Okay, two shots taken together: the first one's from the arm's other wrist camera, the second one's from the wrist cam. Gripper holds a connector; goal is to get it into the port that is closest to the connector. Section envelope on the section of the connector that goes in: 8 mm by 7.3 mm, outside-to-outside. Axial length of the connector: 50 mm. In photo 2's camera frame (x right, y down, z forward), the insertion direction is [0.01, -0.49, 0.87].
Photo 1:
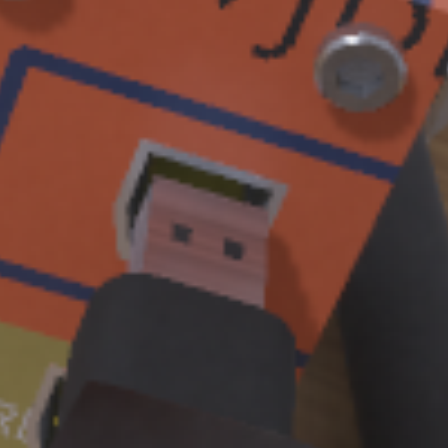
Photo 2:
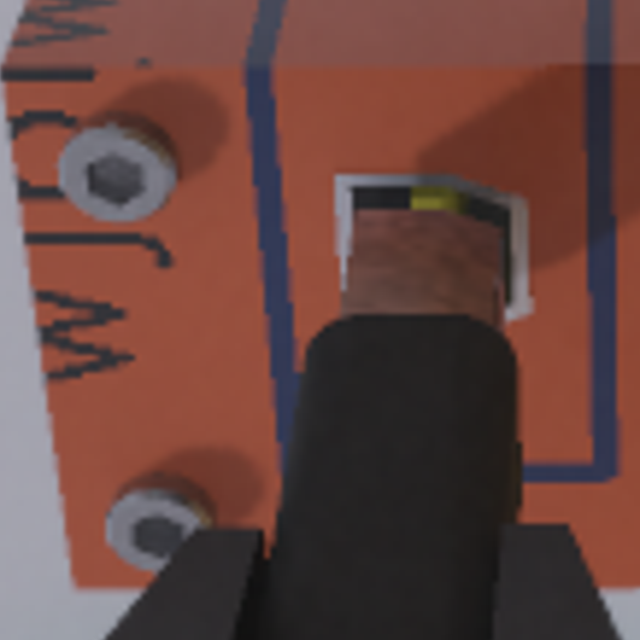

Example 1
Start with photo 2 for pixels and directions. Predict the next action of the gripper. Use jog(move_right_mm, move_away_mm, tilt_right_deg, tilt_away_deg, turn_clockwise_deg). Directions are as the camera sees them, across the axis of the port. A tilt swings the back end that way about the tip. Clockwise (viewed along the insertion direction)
jog(0.0, 0.3, 0, 0, 0)
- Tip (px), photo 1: [194, 232]
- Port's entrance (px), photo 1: [191, 218]
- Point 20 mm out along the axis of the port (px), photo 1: [171, 413]
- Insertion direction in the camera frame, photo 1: [0.00, -0.49, 0.87]
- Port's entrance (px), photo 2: [433, 256]
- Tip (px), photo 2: [431, 270]
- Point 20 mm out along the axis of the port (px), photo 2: [404, 512]
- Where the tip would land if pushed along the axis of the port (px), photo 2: [433, 252]
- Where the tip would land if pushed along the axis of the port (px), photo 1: [195, 219]

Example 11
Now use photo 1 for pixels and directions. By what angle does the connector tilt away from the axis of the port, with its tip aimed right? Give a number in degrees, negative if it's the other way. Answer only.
0
